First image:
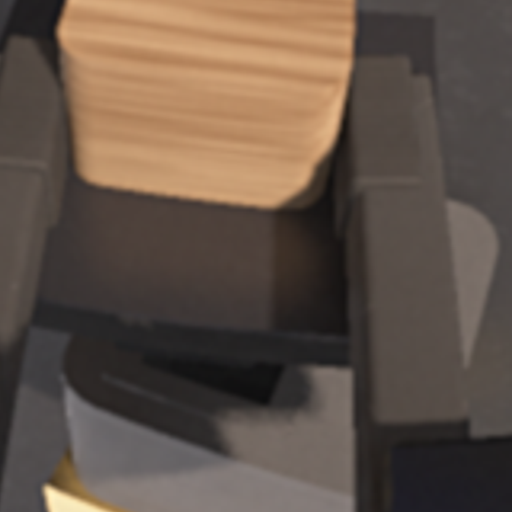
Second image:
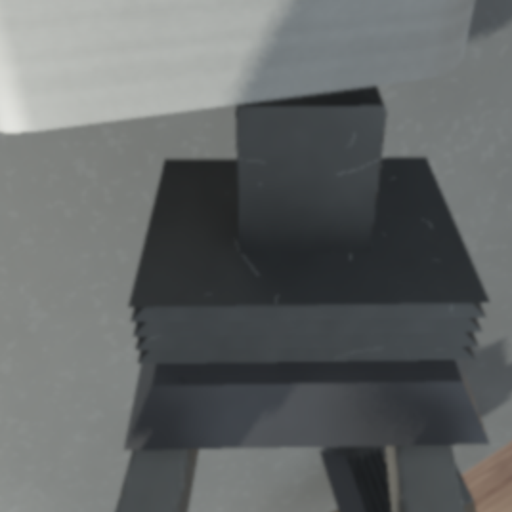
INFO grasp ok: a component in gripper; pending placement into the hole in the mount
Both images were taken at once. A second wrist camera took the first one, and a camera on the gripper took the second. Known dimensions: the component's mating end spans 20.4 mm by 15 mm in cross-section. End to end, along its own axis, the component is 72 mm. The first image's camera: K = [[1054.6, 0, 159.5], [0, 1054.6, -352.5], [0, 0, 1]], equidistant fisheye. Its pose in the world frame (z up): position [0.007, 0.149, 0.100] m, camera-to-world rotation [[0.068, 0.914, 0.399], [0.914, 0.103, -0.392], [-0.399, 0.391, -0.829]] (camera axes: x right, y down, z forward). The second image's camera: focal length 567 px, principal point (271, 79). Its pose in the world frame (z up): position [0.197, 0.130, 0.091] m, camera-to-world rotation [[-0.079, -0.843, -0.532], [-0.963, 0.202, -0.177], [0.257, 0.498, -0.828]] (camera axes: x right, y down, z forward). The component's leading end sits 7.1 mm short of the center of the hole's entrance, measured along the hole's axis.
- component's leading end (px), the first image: (191, 319)
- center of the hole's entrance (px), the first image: (221, 346)
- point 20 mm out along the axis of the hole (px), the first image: (230, 287)
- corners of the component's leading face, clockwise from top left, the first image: (135, 271), (260, 287), (249, 367), (118, 349)
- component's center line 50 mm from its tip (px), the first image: (202, 137)
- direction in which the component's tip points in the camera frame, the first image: [-0.01, 0.88, 0.47]
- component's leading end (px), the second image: (307, 81)
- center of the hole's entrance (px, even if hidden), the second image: (272, 38)
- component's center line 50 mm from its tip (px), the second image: (298, 317)
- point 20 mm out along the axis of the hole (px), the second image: (270, 154)
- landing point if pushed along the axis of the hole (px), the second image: (310, 36)
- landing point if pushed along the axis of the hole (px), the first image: (189, 339)
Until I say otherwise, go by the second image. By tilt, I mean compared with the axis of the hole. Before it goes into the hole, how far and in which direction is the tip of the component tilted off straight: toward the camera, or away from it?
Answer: 2.6° away from the camera
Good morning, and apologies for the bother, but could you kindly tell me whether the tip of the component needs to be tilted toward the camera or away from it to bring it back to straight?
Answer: Toward
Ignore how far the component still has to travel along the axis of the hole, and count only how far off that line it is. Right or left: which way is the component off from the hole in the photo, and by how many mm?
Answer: Right, 5.1 mm
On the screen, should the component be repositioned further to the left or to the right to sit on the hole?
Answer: It should be repositioned further to the left.
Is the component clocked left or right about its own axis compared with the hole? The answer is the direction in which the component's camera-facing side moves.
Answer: left
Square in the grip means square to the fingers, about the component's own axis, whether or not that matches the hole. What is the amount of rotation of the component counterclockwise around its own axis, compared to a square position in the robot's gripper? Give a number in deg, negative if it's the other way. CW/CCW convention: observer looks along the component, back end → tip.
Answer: -5.4
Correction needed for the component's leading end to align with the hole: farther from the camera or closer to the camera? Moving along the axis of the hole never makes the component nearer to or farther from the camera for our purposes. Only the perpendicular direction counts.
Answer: closer
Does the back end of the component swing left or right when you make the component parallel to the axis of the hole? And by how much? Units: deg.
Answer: left, 0.5°
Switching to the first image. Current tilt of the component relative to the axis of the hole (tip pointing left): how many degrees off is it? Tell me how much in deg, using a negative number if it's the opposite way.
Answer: -0.4
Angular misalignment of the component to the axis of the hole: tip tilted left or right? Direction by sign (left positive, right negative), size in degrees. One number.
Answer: -0.4
